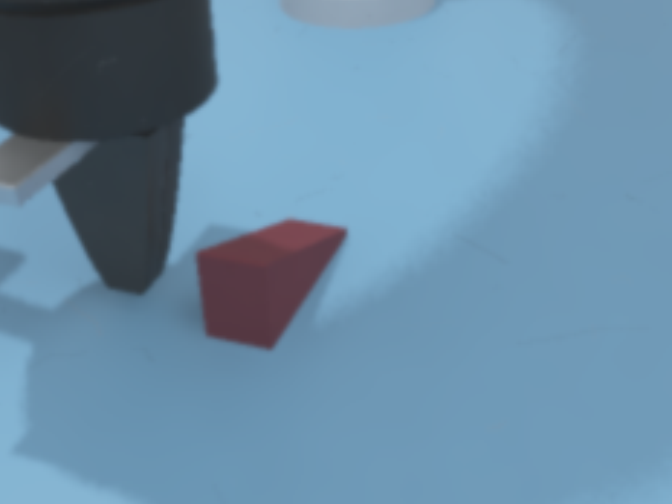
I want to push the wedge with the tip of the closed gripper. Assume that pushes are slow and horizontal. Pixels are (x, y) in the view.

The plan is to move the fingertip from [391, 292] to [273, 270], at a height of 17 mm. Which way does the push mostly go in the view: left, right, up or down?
left

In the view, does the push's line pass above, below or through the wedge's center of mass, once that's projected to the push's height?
Below it

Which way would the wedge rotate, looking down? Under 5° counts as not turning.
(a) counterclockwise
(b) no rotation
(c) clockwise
c
